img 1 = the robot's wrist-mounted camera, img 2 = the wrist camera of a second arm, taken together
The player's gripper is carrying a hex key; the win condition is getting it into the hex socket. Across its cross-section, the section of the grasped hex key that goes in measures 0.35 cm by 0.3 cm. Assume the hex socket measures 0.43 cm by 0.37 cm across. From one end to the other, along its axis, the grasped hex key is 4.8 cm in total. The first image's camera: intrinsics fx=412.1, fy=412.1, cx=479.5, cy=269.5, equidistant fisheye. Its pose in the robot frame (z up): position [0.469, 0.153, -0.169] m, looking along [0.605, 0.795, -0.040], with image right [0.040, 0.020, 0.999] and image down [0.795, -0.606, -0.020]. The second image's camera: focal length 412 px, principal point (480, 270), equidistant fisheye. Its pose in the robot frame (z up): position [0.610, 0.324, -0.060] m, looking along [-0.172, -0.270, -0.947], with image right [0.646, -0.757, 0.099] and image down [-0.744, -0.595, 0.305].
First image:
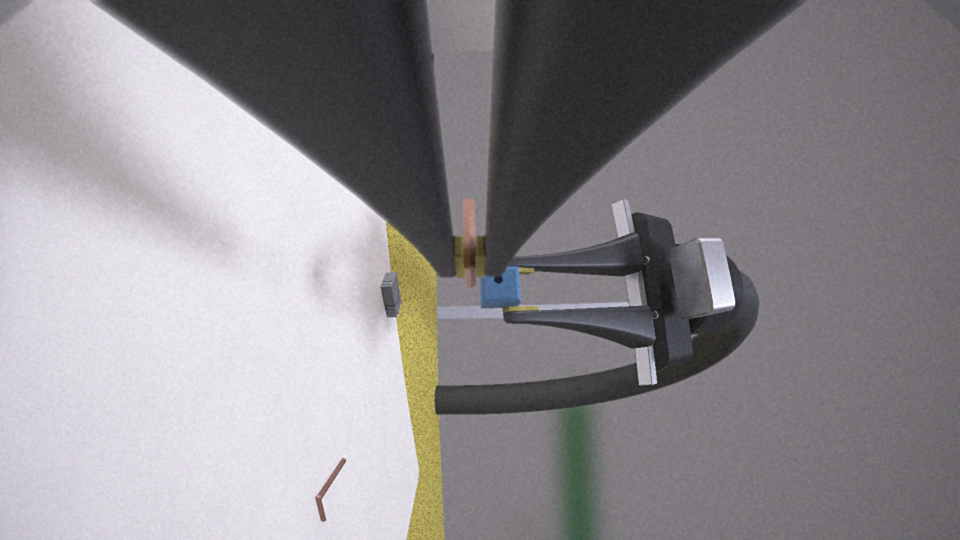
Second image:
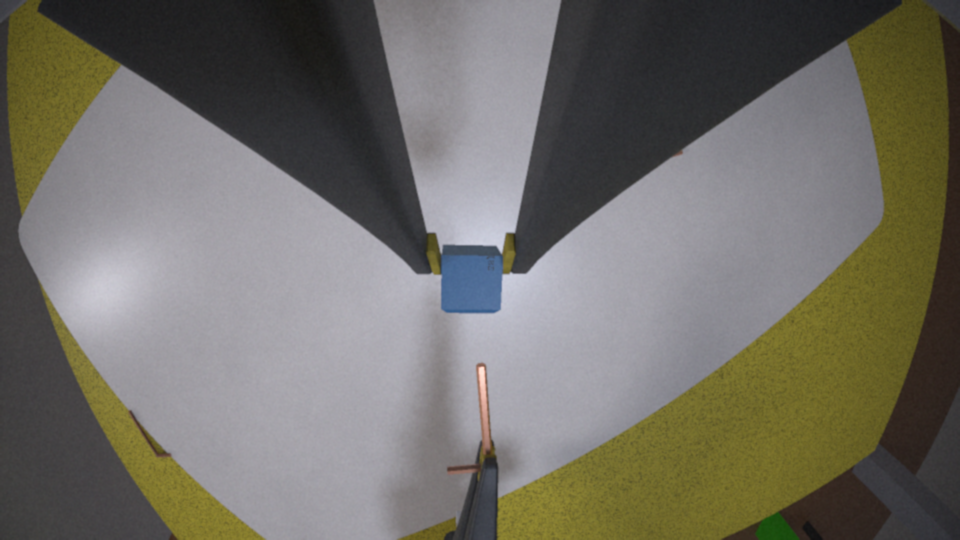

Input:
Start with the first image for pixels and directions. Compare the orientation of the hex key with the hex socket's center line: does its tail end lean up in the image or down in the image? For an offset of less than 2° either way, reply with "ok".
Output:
Down
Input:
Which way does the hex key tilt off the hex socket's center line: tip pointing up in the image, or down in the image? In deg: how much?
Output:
Up, 6°
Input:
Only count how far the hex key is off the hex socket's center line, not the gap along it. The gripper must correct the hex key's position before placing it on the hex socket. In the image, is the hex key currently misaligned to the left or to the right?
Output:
To the left
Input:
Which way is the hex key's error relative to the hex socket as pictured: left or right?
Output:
Left
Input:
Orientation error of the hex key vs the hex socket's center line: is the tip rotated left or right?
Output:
Right
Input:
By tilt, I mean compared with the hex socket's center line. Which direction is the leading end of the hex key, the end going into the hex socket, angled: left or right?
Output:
right
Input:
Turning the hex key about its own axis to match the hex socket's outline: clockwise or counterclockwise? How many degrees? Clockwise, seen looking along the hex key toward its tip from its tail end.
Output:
Can't tell exactly from this view: probably between 11° clockwise and 18° counterclockwise. A closer look or another angle would help.
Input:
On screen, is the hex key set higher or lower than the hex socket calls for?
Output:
lower
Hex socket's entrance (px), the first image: (498, 279)
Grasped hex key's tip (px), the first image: (471, 283)
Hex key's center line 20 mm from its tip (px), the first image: (471, 275)
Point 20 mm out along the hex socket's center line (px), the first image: (502, 267)
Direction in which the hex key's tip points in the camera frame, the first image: [-0.01, 0.15, 0.99]
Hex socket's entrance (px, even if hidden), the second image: (462, 304)
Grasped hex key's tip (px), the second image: (480, 364)
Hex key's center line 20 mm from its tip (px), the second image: (484, 413)
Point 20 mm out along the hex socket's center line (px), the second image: (461, 367)
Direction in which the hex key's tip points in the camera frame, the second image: [-0.07, -0.96, -0.26]
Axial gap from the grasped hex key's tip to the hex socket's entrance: 25.0 mm
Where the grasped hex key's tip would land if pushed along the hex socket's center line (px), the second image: (483, 292)
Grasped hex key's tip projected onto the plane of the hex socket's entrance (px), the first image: (470, 296)
